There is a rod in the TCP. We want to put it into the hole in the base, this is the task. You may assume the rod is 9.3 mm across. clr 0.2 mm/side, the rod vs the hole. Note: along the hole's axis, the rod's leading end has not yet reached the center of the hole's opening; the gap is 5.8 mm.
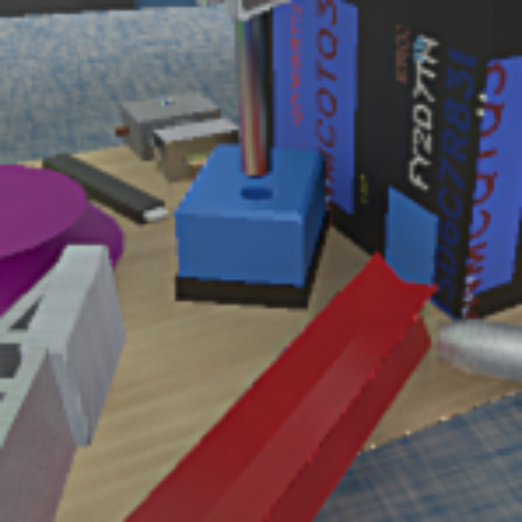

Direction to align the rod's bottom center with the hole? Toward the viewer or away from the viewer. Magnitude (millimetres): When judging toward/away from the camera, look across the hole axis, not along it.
Unclear from this view: probably between 7.0 mm toward and 3.0 mm away. I'd look again from closer, or from another side.
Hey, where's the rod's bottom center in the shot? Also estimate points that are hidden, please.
[256, 174]
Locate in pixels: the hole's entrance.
[257, 192]
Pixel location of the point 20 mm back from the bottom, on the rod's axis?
[254, 108]
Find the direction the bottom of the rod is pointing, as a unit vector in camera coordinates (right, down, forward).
[-0.04, 0.87, 0.49]
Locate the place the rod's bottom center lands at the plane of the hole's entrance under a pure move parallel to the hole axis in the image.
[257, 192]
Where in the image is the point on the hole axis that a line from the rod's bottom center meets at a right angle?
[256, 174]
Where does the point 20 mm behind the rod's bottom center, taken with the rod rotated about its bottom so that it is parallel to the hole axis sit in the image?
[254, 108]
